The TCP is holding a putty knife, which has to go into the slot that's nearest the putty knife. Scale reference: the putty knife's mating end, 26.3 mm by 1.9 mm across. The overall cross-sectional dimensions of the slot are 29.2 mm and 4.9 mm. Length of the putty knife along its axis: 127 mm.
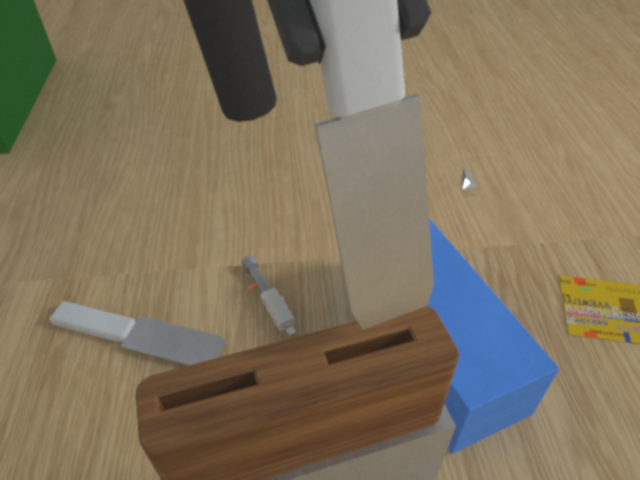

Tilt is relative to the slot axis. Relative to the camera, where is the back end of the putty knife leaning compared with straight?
Away from the camera
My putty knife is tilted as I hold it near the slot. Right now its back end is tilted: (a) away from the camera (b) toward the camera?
a
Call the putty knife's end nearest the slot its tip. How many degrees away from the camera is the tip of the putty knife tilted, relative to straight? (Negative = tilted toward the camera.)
-9°
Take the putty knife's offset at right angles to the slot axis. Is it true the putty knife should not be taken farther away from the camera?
Yes
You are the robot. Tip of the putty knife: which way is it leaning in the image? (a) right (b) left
a
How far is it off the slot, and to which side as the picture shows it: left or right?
6.8 mm to the right
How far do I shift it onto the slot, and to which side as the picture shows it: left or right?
6.8 mm to the left
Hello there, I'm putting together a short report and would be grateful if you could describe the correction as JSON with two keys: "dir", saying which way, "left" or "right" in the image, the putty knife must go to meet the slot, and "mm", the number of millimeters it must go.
{"dir": "left", "mm": 6.8}
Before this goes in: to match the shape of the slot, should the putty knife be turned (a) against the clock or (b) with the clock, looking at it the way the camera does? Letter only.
b
